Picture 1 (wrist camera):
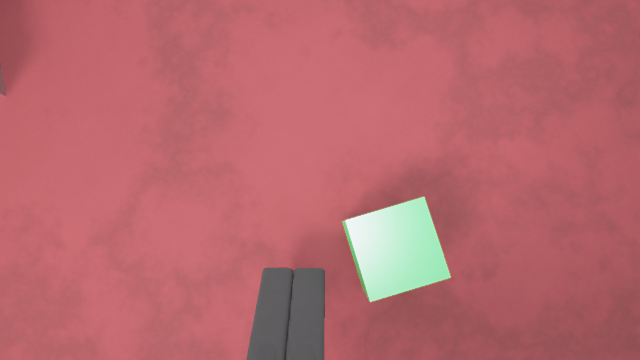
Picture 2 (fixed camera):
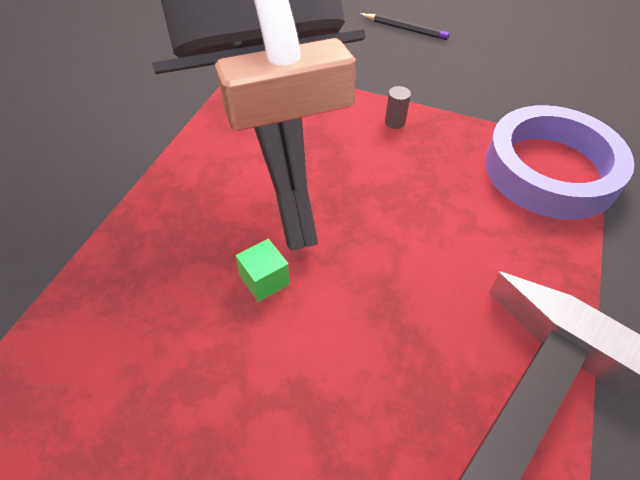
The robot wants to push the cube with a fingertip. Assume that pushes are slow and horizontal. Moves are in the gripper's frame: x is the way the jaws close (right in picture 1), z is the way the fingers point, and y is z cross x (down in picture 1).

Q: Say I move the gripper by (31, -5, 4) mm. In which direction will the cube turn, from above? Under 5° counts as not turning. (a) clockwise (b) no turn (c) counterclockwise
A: c

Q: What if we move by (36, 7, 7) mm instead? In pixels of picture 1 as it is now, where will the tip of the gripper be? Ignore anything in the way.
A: (404, 284)

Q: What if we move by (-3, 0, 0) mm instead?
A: (283, 286)

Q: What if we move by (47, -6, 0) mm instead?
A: (447, 274)
